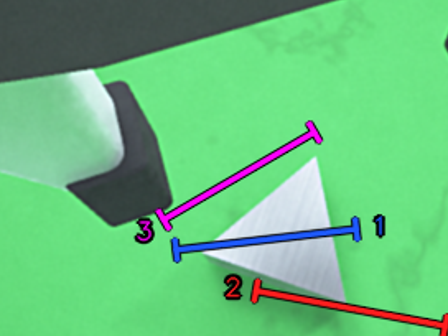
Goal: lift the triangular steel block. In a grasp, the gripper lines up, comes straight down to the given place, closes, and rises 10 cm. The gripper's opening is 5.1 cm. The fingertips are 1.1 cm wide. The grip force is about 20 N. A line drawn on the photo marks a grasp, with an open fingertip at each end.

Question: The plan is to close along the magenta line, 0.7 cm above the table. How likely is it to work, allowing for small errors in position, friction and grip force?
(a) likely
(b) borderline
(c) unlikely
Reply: c
